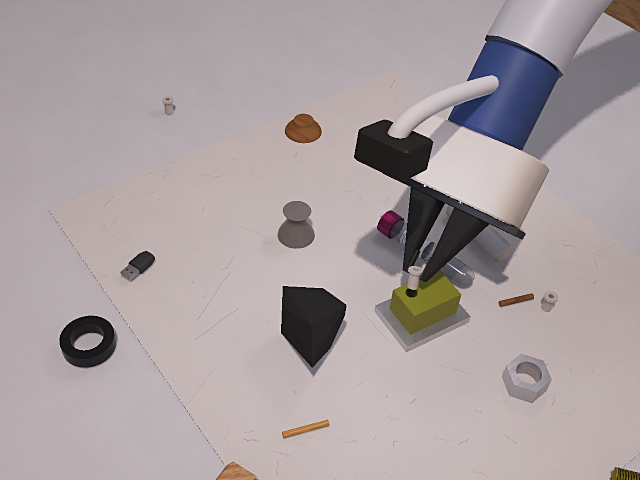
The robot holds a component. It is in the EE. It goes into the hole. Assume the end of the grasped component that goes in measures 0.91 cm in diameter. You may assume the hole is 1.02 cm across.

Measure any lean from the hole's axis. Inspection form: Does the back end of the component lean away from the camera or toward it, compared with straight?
The back end leans 20° away from the camera.
